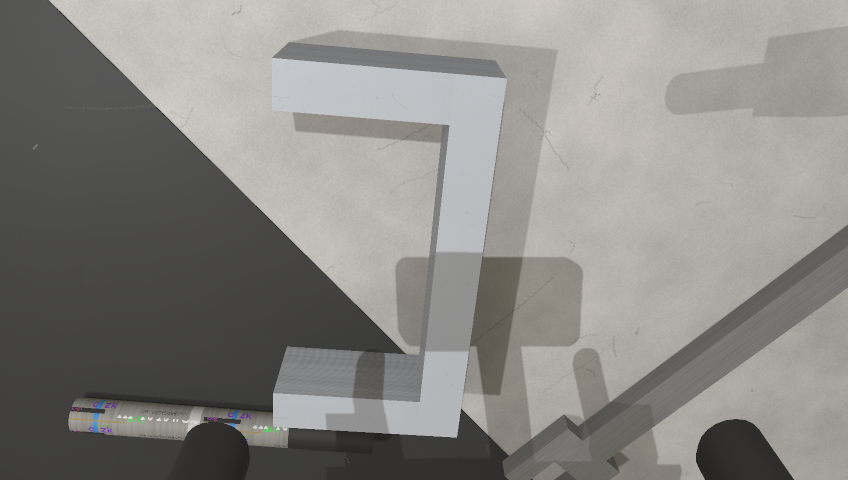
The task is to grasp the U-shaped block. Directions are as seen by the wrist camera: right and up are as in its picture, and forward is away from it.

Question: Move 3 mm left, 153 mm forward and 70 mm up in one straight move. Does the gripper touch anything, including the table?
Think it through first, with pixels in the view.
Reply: Path of the gripper's tip: [473, 444] to [437, 142]
Height above the table: 181 mm to 12 mm
Nothing is in the way.
Answer: No.

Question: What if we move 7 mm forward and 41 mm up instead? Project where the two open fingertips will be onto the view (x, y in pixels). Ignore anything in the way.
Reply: [261, 189] and [677, 190]
